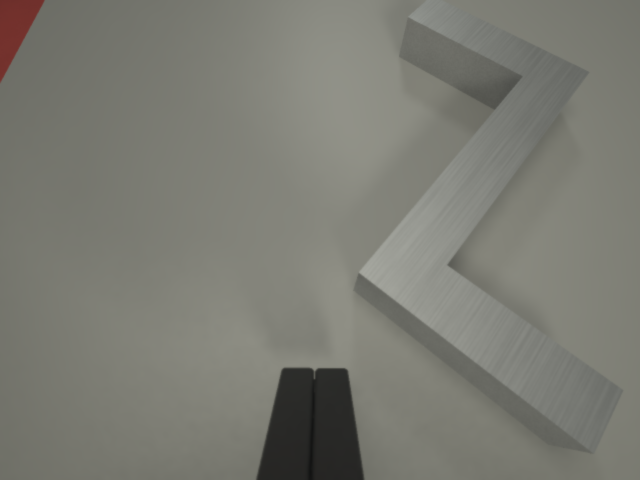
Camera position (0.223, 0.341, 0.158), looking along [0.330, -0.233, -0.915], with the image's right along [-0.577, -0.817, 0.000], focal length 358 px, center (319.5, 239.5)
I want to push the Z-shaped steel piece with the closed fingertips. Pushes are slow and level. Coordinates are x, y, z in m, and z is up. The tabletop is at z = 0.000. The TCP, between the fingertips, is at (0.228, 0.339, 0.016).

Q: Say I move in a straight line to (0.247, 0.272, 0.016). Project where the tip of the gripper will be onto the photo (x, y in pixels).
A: (418, 245)

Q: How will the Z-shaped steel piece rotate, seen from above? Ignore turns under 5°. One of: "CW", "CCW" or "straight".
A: straight

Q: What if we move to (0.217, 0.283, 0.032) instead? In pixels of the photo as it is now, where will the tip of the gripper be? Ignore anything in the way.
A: (464, 309)
